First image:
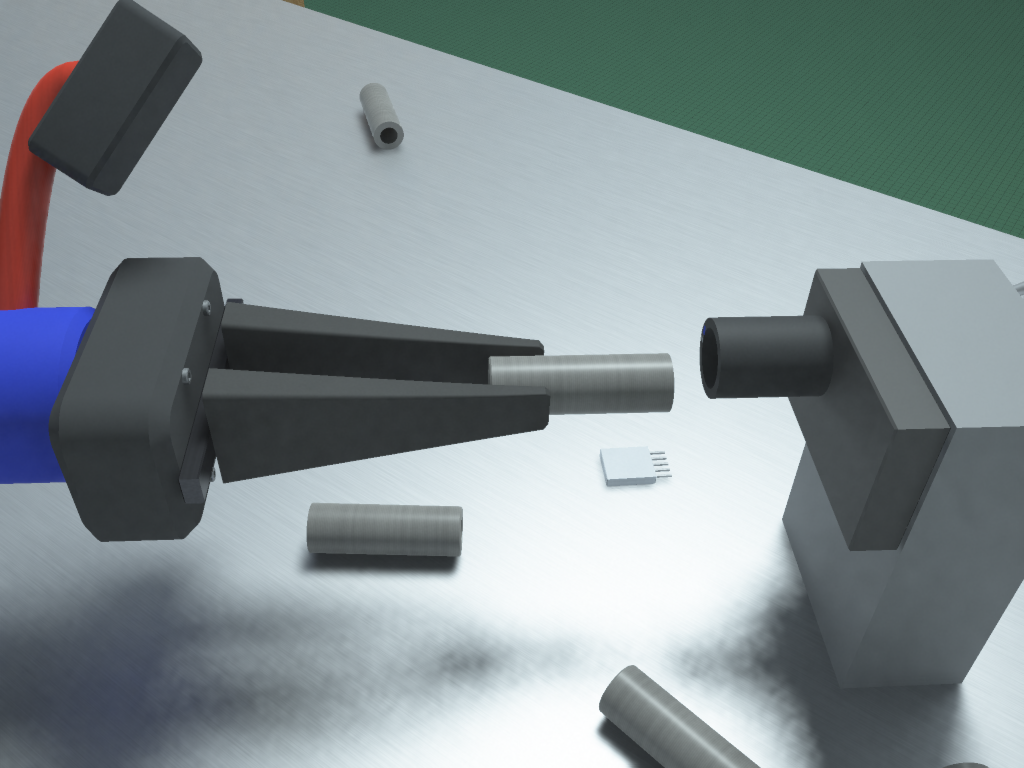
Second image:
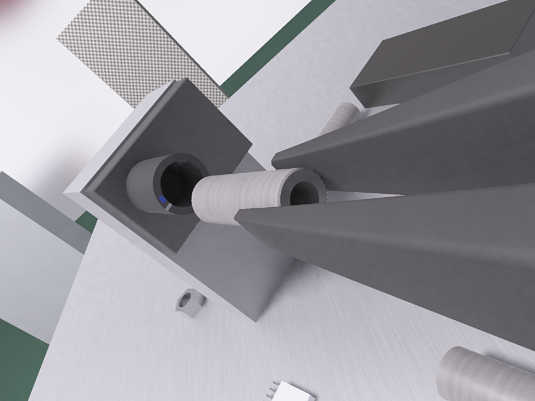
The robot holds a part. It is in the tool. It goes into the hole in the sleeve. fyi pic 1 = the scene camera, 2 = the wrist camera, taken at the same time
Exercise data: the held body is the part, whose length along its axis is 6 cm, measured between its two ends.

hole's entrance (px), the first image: (709, 358)
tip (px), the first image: (667, 382)
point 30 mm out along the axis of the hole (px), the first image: (618, 360)
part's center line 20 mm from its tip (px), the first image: (608, 383)
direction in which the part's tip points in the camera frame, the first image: [1.00, -0.02, 0.06]
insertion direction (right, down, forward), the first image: [1.00, -0.02, 0.06]
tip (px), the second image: (213, 199)
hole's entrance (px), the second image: (182, 184)
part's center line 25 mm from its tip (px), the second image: (244, 199)
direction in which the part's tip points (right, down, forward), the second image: [-0.57, 0.00, 0.82]
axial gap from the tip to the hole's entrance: 12.5 mm
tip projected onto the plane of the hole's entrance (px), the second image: (200, 199)
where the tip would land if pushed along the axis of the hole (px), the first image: (704, 381)
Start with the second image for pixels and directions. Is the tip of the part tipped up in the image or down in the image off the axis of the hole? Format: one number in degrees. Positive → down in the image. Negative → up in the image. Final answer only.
0
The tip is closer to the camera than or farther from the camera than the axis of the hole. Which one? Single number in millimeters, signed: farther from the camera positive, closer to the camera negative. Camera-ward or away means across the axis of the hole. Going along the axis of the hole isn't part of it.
7.9
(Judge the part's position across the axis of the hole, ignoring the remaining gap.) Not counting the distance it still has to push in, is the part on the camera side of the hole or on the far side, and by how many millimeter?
On the far side, 7.9 mm.
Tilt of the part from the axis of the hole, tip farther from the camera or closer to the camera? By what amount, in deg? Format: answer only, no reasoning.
0°
